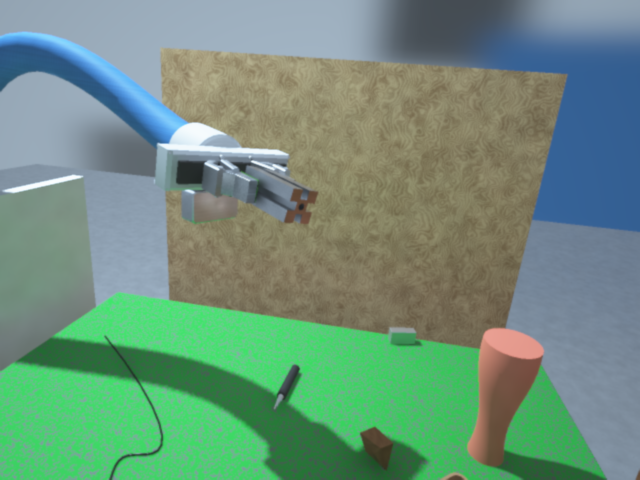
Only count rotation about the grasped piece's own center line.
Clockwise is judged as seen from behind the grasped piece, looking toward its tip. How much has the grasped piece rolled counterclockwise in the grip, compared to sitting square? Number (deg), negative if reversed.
+7
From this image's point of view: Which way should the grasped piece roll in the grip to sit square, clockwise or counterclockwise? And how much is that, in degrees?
counterclockwise, 7°
